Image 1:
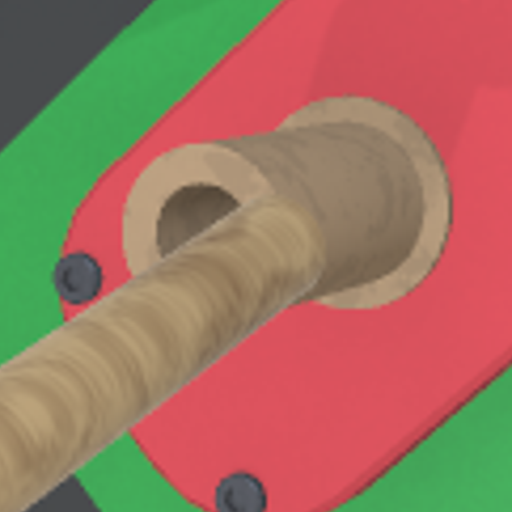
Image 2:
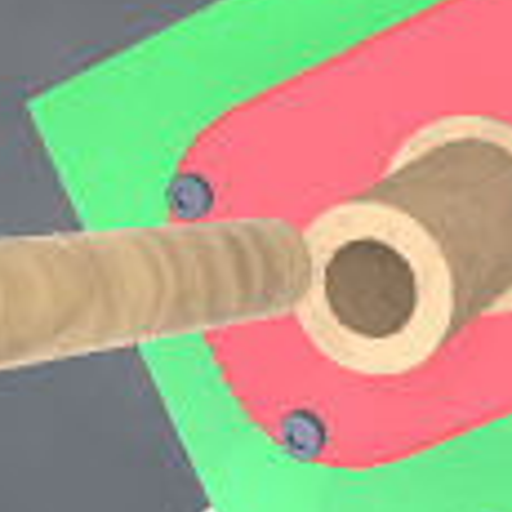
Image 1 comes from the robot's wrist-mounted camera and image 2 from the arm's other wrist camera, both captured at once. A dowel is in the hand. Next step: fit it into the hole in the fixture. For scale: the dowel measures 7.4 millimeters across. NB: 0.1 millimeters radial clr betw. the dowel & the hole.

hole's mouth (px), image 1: (203, 235)
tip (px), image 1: (276, 246)
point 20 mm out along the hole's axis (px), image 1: (66, 266)
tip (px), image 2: (266, 266)
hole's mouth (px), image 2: (370, 288)
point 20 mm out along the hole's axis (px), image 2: (270, 358)
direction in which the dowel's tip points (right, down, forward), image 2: [0.37, 0.18, 0.91]
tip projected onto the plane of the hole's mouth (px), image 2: (283, 256)
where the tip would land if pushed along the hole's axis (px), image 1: (296, 241)

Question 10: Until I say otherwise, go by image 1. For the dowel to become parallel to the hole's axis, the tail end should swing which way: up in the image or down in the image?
up

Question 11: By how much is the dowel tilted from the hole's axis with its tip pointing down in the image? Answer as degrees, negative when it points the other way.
-10.5

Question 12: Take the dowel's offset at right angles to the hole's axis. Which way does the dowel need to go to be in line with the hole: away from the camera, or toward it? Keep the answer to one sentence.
It needs to go away from the camera.

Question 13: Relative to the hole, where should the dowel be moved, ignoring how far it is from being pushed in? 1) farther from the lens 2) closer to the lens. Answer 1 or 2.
1

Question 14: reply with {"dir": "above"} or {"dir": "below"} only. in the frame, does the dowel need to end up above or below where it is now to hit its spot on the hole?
{"dir": "above"}
